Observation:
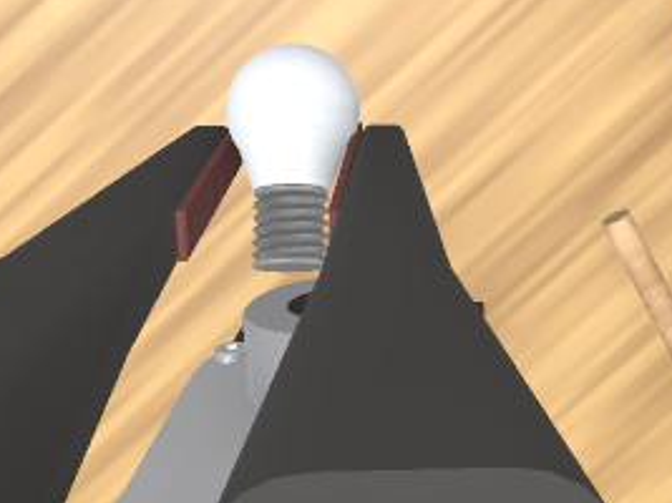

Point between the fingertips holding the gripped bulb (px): (299, 141)
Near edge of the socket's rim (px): (328, 316)
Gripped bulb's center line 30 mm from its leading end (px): (294, 81)
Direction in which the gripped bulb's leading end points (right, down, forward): [0.04, 0.95, -0.31]
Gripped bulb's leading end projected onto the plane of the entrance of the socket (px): (293, 307)
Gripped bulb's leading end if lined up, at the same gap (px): (324, 262)
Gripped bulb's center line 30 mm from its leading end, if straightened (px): (275, 75)

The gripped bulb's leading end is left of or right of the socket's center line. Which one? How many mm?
Left, 5 mm

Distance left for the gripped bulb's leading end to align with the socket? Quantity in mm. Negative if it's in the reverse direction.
-5

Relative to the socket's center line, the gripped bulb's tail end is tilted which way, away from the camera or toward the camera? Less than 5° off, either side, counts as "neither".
Away

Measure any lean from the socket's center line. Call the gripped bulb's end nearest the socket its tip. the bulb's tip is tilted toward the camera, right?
yes
